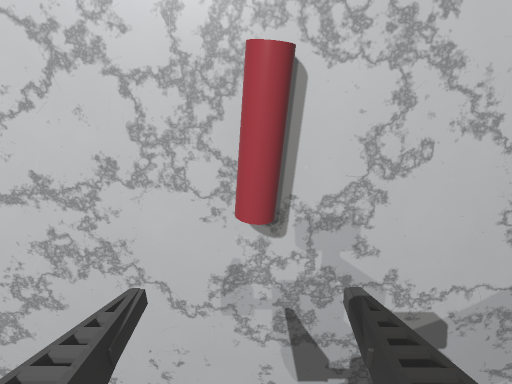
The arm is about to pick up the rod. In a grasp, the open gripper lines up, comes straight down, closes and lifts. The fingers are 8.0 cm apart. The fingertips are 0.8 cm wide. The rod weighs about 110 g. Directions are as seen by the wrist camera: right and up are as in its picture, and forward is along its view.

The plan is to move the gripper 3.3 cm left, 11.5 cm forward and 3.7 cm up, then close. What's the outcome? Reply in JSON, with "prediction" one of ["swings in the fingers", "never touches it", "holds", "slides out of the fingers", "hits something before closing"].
{"prediction": "hits something before closing"}

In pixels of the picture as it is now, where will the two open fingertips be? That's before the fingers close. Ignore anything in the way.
(158, 199) and (258, 197)
